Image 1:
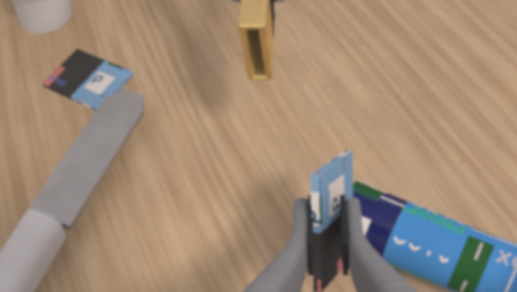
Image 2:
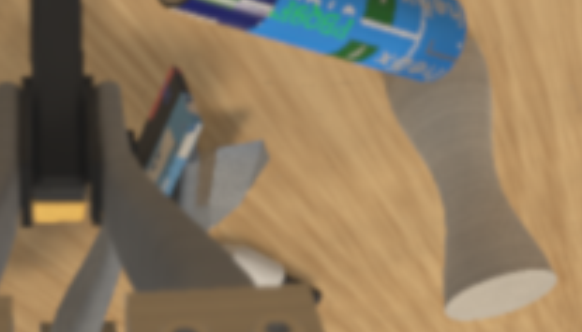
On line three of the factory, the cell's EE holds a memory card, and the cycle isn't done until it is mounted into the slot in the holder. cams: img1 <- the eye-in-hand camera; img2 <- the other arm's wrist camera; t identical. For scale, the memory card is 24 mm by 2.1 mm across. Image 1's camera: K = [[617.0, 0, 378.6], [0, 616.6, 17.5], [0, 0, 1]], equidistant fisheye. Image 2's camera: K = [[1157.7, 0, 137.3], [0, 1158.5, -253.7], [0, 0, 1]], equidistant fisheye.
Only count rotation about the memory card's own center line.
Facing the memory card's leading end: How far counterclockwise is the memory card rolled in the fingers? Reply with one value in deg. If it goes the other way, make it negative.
-22.2
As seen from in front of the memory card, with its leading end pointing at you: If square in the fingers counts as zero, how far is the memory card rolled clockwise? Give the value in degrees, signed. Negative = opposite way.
+22.2
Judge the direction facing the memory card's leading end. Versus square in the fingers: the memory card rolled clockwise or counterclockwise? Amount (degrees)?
clockwise, 22.2 deg
